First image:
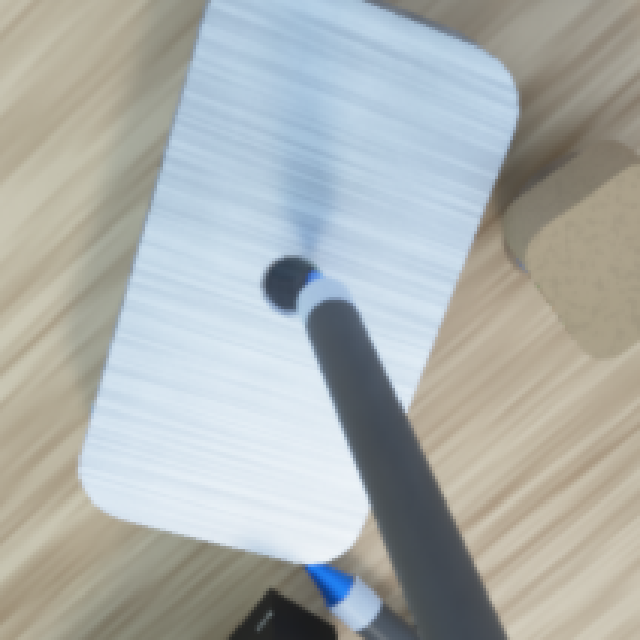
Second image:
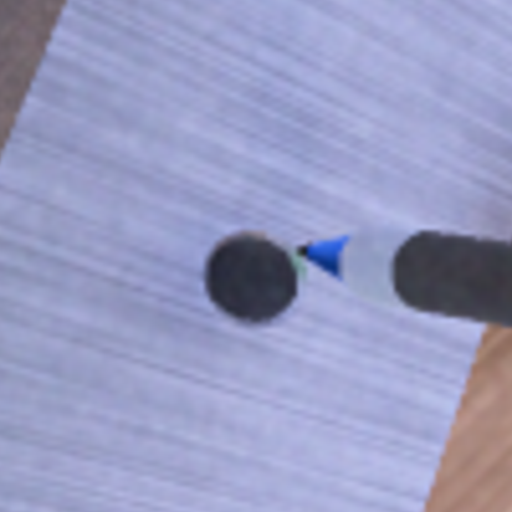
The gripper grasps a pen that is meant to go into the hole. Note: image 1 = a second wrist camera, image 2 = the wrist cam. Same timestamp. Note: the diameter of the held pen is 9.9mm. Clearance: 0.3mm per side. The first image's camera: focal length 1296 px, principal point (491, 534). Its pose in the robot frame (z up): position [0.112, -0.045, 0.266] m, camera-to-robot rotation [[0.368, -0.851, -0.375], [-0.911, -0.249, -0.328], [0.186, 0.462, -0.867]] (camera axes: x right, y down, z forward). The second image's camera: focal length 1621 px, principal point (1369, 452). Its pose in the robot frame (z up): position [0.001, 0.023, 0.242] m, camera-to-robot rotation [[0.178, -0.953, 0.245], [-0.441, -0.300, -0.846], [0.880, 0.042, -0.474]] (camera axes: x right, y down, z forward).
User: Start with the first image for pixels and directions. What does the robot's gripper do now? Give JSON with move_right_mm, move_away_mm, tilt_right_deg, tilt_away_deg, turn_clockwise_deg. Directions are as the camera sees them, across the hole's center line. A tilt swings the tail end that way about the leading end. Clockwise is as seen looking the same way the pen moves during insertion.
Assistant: {"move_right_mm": -4.0, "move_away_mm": 3.0, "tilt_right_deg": -4, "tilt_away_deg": -8, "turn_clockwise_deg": 0}
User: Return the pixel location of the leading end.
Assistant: (311, 271)
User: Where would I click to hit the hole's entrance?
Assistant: (292, 286)
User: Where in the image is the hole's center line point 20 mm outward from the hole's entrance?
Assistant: (298, 320)
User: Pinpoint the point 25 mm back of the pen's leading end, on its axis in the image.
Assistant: (335, 329)
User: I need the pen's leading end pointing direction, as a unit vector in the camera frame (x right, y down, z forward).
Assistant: [-0.27, -0.55, 0.79]
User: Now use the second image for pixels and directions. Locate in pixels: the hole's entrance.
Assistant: (257, 279)
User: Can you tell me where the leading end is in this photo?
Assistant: (299, 250)
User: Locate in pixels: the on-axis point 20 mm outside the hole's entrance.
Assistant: (351, 277)
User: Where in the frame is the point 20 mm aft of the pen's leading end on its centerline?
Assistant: (410, 268)
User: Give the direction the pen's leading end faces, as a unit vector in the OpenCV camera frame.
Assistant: [-0.91, -0.15, 0.38]
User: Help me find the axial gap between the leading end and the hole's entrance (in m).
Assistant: 0.003
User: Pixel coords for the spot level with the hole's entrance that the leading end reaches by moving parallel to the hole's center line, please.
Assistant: (286, 251)
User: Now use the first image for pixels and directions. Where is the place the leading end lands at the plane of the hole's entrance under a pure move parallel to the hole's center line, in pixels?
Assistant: (310, 266)
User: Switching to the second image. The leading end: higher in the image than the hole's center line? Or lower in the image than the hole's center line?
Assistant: Higher
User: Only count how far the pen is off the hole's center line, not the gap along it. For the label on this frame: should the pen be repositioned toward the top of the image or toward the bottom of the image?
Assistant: Bottom
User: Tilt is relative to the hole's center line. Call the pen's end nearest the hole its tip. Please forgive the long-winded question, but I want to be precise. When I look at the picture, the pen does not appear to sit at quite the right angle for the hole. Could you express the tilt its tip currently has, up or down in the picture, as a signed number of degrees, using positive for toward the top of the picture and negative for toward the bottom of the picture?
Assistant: +7°
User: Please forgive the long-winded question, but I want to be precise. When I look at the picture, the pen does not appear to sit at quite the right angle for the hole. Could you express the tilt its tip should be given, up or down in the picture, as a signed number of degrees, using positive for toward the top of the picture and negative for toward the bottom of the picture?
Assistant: -7°
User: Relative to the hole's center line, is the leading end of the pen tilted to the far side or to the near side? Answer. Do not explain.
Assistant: Near side
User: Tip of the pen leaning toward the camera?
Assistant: Yes
